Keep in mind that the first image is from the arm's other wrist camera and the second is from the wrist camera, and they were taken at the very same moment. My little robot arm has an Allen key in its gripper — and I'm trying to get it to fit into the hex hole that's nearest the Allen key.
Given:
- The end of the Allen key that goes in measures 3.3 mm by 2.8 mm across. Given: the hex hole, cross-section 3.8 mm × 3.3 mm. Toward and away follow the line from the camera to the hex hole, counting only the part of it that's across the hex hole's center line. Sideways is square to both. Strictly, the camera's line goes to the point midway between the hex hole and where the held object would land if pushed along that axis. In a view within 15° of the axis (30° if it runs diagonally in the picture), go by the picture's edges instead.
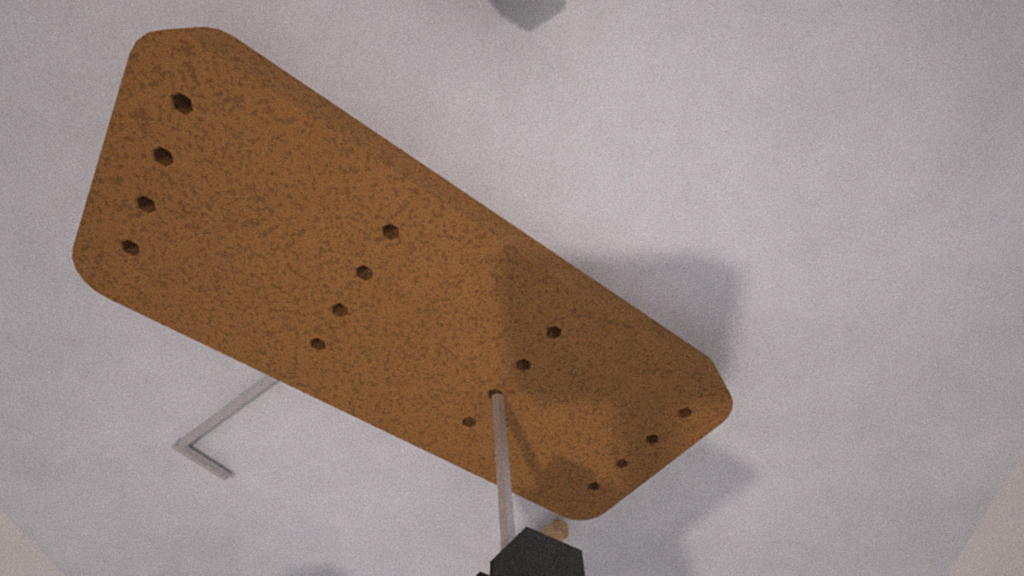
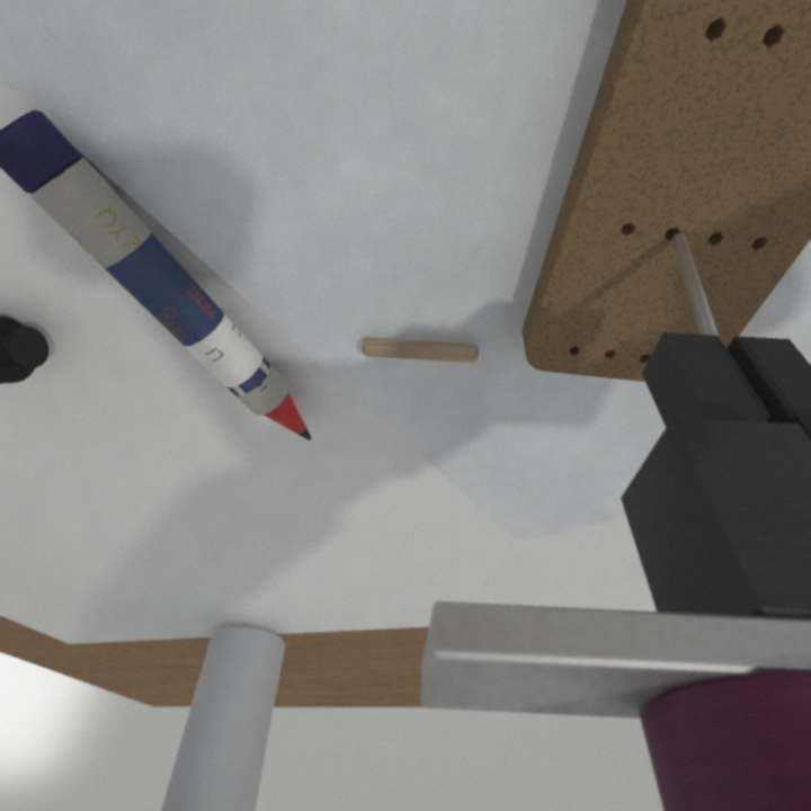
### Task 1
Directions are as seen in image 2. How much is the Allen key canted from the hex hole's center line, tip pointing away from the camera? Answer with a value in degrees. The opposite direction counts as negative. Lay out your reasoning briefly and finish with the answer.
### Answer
If it were straight, the Allen key would be seen about 36° from end-on
It's seen about 40° from end-on
Its tail end leans 40 - 36 = 4° away from the camera, so its tip points toward the camera
Final answer: -4

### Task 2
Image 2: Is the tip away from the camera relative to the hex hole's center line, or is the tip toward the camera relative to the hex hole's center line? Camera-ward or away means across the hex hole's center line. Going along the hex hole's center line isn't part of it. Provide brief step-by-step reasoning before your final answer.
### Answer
Image 2: tip at (678, 237), hex hole at (672, 234)
Image 1: tip at (497, 396), hex hole at (495, 395)
Let g be the gap along the axis, d the offset away from image 2's camera, and s the offset to the right in image 2
s ≈ 0.8 mm
In image 2 it looks 1.6 mm out along the axis: 0.57 g + 0.82 d = 1.6
In image 1 it looks 0.3 mm out along the axis: 0.68 g - 0.22 d - 0.7 s = 0.3
Solving: g = 1.5 mm, d = 0.9 mm
Final answer: away

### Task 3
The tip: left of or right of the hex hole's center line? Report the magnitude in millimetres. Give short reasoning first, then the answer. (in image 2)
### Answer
Tip at (678, 237), hex hole at (672, 234)
Gap along the axis ≈ 1.6 mm
Pushed straight in, it lands at (676, 234)
Its miss has a component of 3.7 px right
Scale that way ≈ 4.46 px/mm
Offset = 3.7 / 4.46 = 0.8 mm
Final answer: 0.8 mm right
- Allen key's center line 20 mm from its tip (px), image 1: (502, 468)
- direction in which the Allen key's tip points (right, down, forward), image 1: [-0.08, -0.60, 0.79]
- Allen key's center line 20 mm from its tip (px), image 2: (694, 288)
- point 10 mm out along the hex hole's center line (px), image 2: (684, 253)
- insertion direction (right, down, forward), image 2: [0.07, -0.73, 0.68]
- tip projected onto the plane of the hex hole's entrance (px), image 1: (497, 392)

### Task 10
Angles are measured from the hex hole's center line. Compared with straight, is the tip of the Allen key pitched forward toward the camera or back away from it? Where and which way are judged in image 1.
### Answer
The tip is pitched forward toward the camera.
